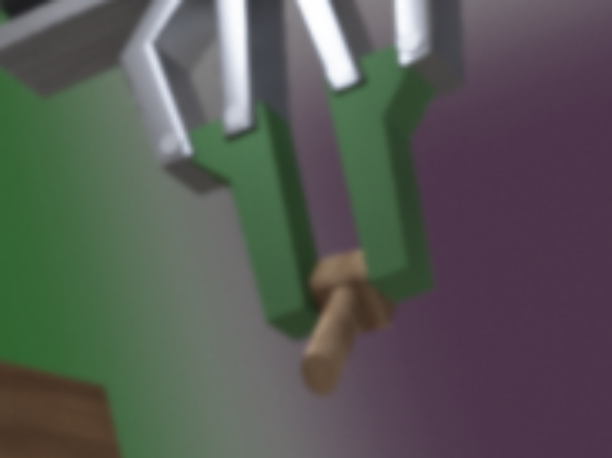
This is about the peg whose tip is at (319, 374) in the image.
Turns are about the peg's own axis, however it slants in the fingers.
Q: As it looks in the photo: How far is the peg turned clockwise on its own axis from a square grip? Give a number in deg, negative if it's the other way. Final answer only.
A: 9
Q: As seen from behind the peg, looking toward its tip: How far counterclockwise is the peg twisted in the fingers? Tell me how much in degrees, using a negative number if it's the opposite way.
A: 9
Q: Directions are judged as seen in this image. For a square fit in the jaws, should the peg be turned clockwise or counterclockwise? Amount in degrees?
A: 9° counterclockwise
